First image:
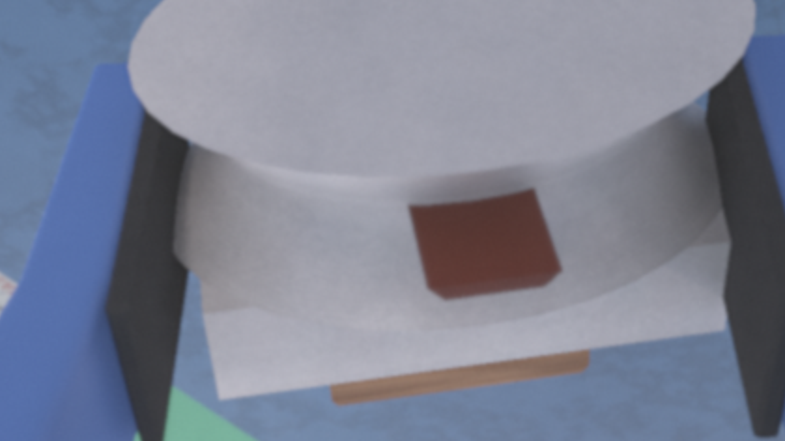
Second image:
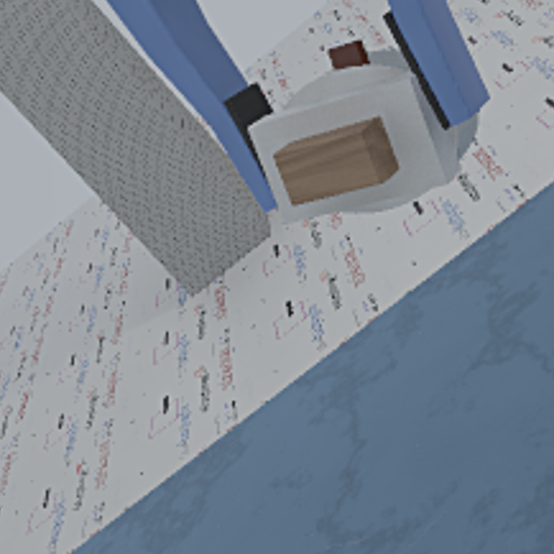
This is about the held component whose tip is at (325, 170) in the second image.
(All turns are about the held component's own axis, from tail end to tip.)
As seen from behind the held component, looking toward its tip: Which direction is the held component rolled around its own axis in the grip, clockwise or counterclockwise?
Counterclockwise
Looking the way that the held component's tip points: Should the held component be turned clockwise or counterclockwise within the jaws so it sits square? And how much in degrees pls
Clockwise, 9°
